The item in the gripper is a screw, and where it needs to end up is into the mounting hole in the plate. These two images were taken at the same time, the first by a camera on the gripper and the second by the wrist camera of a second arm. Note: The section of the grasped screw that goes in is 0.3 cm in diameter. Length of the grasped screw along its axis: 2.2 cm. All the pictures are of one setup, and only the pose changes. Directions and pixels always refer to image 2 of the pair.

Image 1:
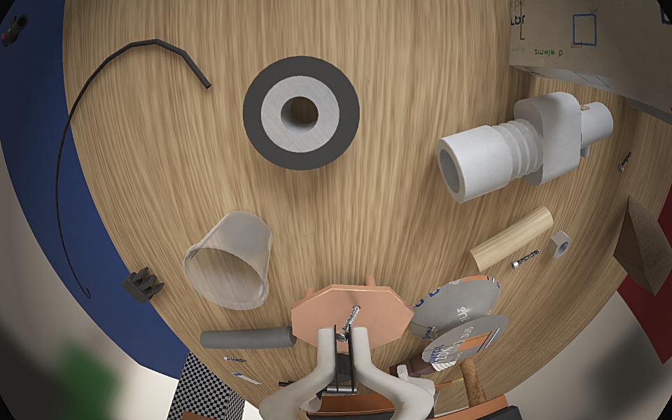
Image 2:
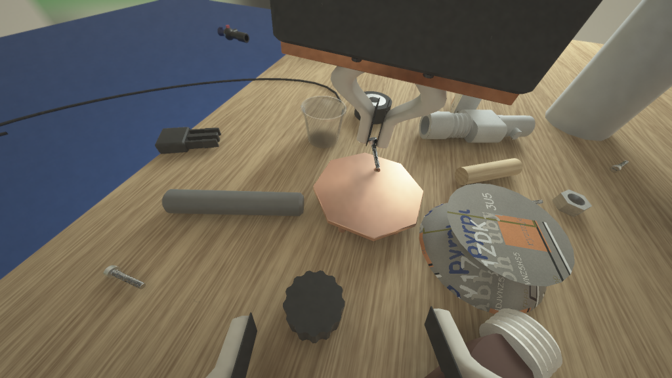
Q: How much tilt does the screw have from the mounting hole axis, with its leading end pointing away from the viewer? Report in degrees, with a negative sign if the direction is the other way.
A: -12
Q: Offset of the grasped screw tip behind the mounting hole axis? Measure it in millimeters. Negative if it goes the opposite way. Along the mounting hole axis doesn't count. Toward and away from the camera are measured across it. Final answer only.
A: 1.3
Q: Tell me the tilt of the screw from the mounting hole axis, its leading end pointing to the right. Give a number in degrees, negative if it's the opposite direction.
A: 23
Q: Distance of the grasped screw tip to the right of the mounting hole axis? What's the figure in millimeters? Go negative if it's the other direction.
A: 0.1
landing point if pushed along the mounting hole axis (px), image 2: [377, 168]

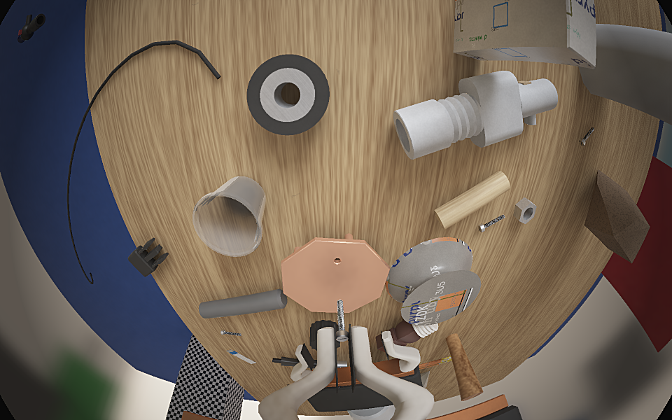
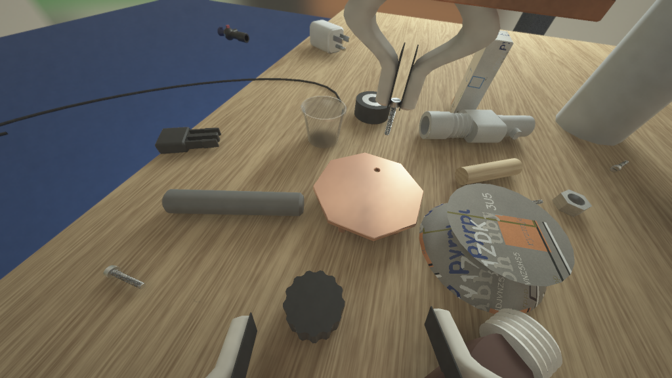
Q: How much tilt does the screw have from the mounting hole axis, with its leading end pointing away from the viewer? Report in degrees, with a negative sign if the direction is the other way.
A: 0
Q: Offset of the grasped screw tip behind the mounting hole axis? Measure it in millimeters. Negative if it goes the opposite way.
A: 0.0
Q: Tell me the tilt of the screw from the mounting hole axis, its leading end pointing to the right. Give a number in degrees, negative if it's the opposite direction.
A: 0
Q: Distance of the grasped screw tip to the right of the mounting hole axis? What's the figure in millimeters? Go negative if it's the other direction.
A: 0.0
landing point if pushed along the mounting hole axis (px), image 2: [377, 169]

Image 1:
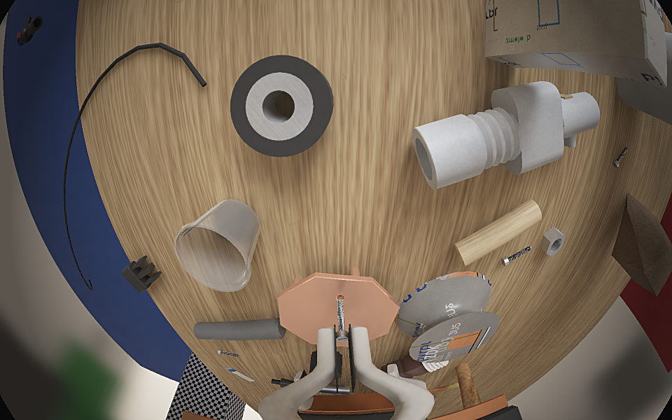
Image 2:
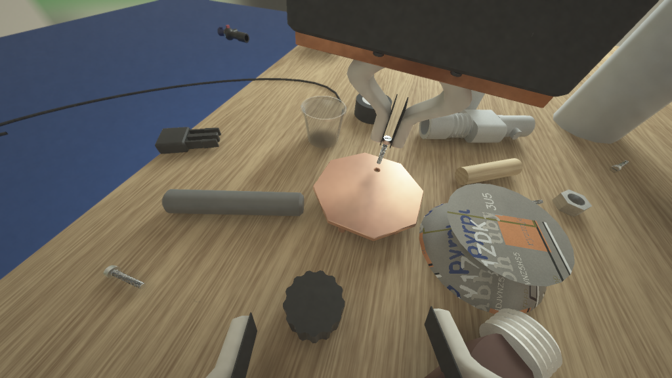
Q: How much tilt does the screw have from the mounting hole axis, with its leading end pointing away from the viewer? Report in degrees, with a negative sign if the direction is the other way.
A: 2
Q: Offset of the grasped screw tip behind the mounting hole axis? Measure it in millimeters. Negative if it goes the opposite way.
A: 2.7
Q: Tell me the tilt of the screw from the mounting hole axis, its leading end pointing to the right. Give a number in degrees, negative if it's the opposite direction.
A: -4
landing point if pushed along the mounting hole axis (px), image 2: [377, 167]
